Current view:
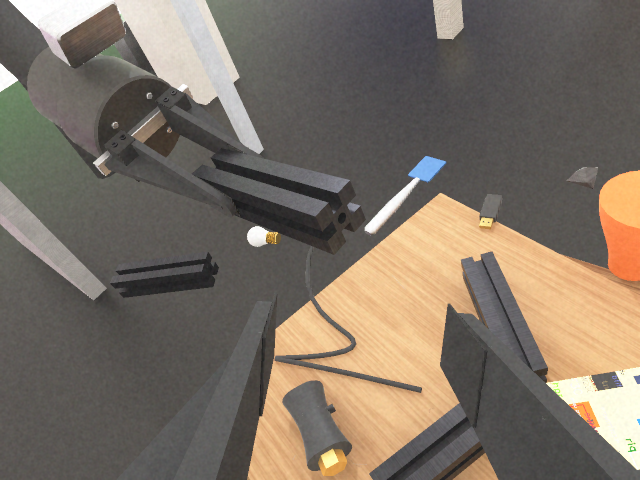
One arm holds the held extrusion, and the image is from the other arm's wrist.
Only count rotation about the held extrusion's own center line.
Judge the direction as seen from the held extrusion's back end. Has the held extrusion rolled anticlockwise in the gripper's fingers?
Yes
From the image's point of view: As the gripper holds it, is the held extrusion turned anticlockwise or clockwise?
Clockwise
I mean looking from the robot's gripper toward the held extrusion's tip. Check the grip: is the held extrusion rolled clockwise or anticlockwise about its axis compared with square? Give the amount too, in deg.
Anticlockwise, 4°
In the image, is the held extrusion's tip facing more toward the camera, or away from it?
Toward
